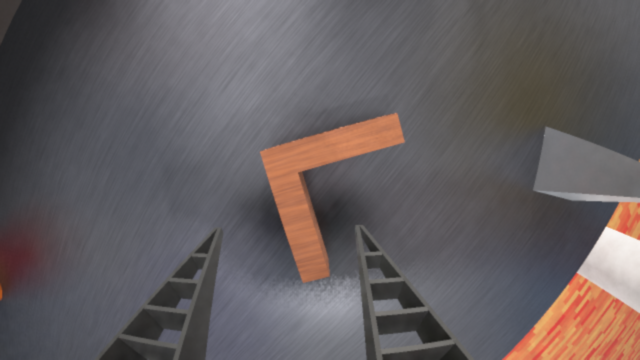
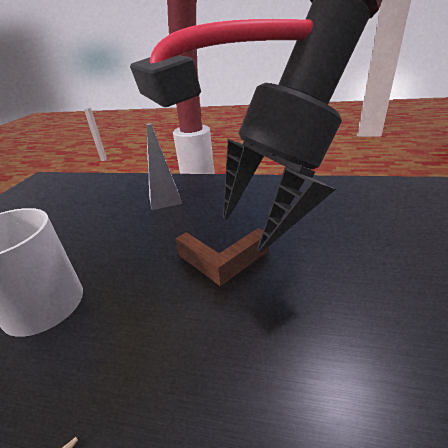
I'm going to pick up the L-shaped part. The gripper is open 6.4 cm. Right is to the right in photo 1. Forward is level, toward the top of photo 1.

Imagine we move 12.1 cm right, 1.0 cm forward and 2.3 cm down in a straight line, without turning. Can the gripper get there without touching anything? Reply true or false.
true
